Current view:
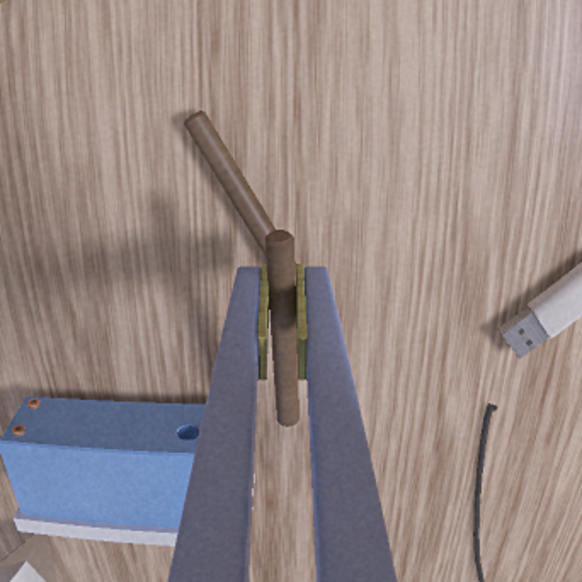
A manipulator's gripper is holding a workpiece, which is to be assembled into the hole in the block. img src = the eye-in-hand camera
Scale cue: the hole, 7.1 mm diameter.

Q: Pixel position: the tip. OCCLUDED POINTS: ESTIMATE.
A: [288, 419]
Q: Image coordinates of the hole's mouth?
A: [188, 432]
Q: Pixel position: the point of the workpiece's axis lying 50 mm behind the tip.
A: [281, 280]
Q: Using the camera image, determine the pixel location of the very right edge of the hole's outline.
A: [200, 432]
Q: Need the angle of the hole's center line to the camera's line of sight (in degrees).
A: 52°
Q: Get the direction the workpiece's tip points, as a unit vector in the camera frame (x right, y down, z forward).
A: [0.04, 0.81, 0.58]
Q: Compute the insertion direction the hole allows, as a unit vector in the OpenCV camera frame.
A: [0.00, 0.92, 0.39]
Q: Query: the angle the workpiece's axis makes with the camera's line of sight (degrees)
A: 40°
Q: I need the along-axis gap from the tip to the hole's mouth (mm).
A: 7 mm
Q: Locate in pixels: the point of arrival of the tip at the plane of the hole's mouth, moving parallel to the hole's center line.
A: [288, 438]
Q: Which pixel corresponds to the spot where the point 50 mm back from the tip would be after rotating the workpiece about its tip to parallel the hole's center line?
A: [289, 257]
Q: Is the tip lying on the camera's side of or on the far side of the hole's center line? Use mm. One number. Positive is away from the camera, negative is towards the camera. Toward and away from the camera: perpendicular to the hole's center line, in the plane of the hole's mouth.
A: -5
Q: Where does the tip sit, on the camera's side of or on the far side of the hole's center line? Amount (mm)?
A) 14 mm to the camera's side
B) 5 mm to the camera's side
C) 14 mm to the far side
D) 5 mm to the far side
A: B
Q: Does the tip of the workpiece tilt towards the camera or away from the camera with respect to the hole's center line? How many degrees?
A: Away, 12°
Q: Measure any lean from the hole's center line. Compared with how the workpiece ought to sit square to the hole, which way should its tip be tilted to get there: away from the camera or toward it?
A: Toward it
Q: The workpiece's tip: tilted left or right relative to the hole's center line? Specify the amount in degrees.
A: Right, 3°
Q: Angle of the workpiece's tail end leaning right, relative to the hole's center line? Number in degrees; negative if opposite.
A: -3
